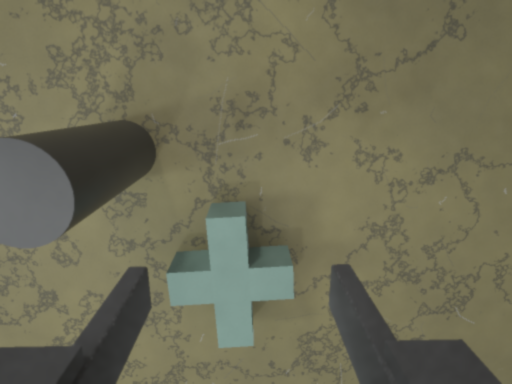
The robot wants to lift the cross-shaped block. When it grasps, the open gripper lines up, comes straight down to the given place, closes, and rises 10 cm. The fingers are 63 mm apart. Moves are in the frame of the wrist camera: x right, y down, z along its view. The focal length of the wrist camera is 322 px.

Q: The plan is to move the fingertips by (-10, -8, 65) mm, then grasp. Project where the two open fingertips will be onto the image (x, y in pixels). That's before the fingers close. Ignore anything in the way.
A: (170, 237) and (284, 236)

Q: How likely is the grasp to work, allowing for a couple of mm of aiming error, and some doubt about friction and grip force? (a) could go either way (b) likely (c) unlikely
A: c
